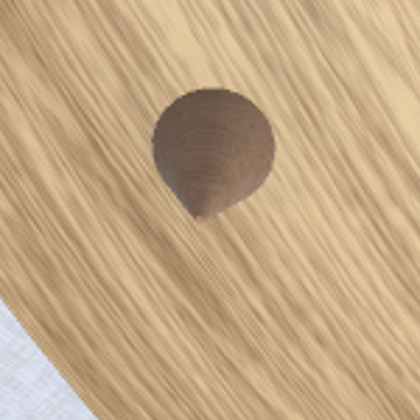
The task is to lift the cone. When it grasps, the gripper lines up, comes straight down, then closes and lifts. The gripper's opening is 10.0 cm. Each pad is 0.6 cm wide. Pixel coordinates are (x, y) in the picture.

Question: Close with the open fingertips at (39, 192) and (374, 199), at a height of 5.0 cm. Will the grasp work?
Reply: Yes.
